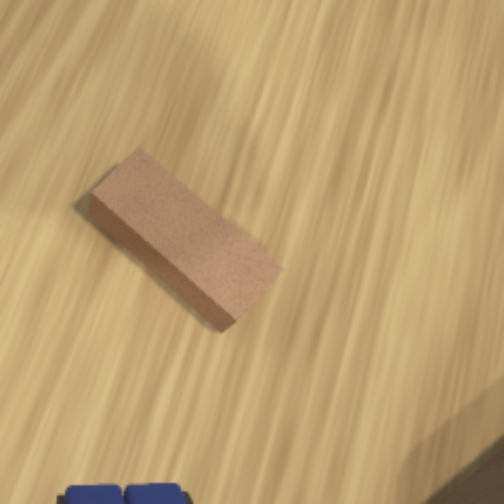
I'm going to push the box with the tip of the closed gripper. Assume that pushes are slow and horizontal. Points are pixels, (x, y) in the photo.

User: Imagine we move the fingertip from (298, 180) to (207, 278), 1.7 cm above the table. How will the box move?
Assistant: It slides, and turns clockwise by about 40° (seen from above).
